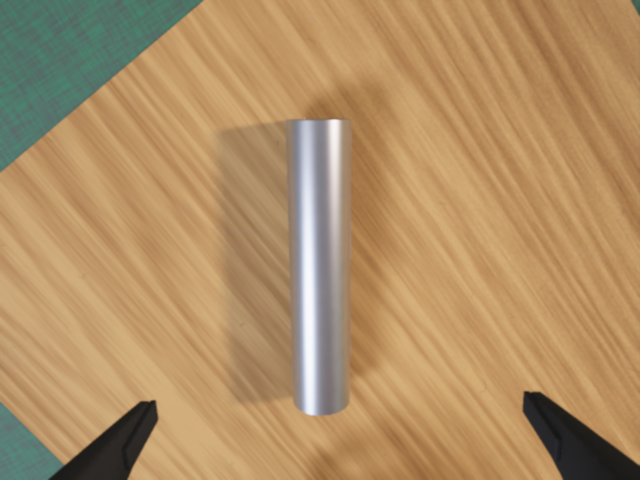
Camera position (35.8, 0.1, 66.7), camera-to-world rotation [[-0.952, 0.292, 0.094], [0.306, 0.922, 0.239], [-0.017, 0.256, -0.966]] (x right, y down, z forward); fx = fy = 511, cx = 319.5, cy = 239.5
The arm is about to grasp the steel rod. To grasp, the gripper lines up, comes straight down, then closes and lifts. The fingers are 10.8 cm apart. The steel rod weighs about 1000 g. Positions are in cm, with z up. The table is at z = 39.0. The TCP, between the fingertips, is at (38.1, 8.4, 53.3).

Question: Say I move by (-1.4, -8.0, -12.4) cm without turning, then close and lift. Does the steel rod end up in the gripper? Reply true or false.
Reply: false

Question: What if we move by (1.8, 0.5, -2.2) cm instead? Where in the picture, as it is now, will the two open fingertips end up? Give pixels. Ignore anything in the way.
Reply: (137, 398) and (450, 391)

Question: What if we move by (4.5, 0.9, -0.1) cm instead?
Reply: (38, 470) and (384, 463)
